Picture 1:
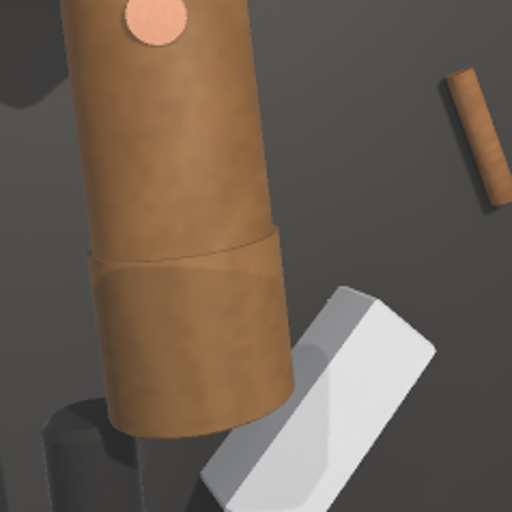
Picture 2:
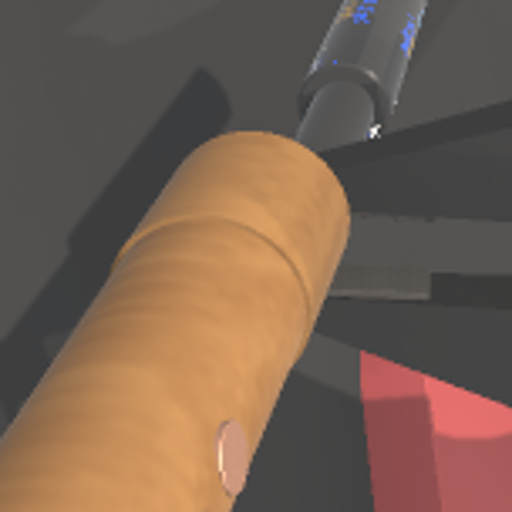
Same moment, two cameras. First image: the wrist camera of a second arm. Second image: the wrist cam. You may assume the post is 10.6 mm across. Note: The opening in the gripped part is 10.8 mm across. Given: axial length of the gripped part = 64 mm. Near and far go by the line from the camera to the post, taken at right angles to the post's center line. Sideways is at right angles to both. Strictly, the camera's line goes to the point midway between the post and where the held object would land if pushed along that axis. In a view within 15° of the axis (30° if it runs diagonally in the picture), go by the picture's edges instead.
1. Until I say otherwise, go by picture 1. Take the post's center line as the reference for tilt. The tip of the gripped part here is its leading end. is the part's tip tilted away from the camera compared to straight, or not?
no

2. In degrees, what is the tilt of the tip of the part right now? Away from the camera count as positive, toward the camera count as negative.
-4°

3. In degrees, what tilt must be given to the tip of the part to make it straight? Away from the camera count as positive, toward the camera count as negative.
+4°

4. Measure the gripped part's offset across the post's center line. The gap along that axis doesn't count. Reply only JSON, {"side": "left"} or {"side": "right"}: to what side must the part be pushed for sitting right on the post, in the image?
{"side": "left"}

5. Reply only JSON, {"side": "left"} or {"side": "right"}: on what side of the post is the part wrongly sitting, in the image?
{"side": "right"}

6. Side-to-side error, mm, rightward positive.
13.4 mm
